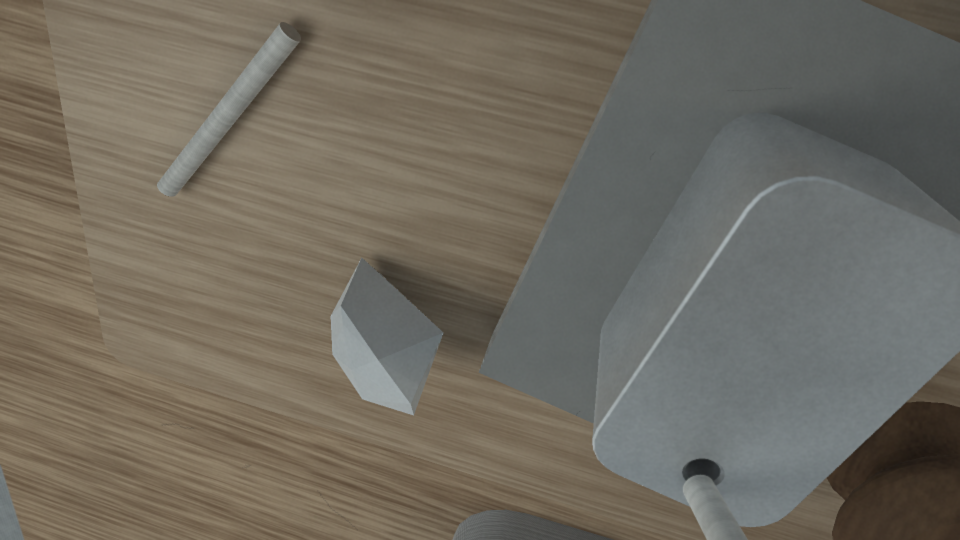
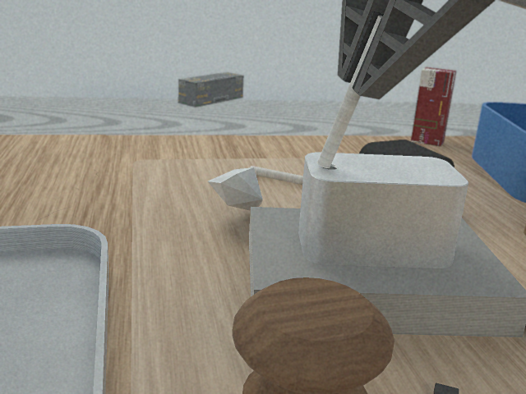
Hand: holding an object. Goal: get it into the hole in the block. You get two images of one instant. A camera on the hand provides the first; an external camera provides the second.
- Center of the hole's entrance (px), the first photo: (703, 473)
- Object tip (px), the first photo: (698, 488)
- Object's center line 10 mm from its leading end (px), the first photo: (721, 529)
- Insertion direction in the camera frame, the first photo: [0.22, -0.46, 0.86]
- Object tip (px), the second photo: (323, 164)
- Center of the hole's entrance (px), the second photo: (329, 166)
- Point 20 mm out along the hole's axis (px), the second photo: (334, 118)
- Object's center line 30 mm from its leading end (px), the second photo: (352, 96)
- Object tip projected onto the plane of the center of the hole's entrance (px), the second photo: (323, 166)
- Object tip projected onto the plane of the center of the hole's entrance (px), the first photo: (698, 483)
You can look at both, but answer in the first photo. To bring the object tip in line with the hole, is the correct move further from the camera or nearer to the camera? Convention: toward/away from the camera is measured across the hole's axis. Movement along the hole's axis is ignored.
Nearer
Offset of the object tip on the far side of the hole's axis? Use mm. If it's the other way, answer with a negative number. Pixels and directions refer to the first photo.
2
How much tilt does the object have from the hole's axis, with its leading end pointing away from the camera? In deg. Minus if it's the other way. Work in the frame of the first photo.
7
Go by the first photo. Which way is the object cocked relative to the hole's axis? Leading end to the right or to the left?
Left
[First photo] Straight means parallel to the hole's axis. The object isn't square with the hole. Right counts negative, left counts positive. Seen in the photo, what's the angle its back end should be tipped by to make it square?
15°
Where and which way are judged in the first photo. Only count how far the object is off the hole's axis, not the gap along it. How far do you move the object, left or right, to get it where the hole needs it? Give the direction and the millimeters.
1 mm right
